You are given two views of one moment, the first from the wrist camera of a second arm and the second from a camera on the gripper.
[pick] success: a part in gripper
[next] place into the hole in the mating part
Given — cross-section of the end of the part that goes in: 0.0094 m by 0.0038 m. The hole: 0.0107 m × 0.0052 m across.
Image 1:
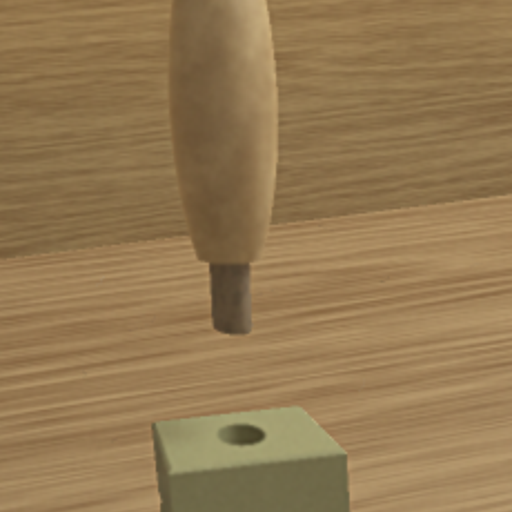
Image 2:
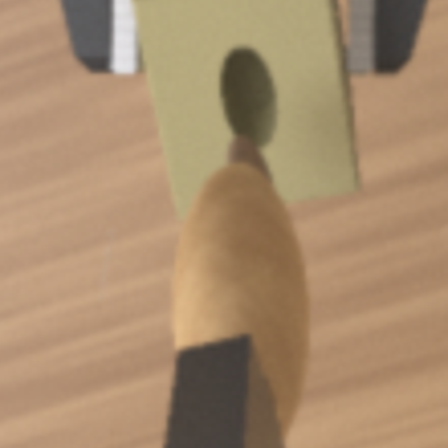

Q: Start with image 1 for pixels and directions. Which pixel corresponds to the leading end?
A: [232, 328]

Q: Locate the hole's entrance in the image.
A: [241, 434]

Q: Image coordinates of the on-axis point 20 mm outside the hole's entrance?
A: [225, 247]

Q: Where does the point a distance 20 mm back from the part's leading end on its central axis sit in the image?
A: [223, 134]

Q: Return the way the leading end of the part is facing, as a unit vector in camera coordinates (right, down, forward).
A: [0.04, 0.95, 0.31]

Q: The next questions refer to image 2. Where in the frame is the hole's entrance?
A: [249, 98]

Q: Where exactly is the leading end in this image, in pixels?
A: [251, 179]

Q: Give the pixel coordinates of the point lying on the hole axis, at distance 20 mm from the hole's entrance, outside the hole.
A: [251, 207]

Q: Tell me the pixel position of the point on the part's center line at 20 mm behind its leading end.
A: [243, 292]

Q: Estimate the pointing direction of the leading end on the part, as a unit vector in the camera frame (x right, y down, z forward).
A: [0.07, -0.64, 0.77]

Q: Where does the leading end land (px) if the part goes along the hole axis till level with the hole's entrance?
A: [250, 120]

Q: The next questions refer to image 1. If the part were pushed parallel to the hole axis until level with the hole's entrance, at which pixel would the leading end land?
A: [240, 430]

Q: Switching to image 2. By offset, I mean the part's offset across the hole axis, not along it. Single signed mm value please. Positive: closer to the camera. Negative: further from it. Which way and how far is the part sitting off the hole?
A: -2.2

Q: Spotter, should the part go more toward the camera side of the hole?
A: Yes

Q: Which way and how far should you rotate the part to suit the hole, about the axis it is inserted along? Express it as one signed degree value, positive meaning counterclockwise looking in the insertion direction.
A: -5°

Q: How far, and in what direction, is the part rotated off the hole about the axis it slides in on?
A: 5 degrees counterclockwise

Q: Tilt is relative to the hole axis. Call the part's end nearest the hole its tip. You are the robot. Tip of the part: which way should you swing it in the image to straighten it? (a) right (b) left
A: b

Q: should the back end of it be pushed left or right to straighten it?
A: right

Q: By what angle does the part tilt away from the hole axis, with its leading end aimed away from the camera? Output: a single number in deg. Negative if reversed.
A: 2

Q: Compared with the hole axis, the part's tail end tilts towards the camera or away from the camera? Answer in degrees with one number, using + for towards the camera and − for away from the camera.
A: 2
